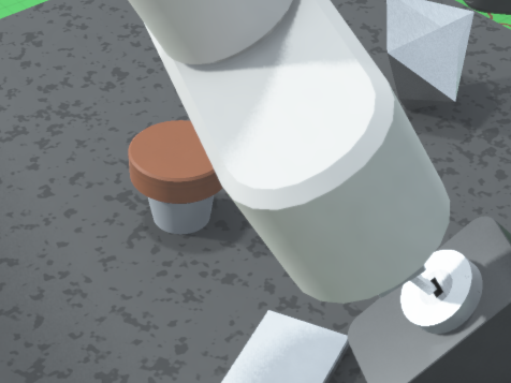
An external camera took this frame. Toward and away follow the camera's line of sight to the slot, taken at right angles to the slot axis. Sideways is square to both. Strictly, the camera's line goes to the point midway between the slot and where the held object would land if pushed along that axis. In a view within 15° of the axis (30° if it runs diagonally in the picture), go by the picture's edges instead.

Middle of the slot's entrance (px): [435, 287]
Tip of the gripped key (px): [432, 289]
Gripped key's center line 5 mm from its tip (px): [424, 283]
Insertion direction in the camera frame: [0.64, 0.40, 0.66]
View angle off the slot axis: 44 deg
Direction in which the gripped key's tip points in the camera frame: [0.64, 0.40, 0.66]
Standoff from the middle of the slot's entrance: 1.2 mm
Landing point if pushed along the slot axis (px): [434, 291]
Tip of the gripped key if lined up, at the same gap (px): [433, 285]
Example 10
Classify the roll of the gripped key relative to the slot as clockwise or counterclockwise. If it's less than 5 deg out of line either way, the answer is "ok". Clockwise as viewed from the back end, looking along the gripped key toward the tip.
ok
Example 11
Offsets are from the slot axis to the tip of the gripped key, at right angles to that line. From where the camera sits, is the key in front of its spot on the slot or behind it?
in front
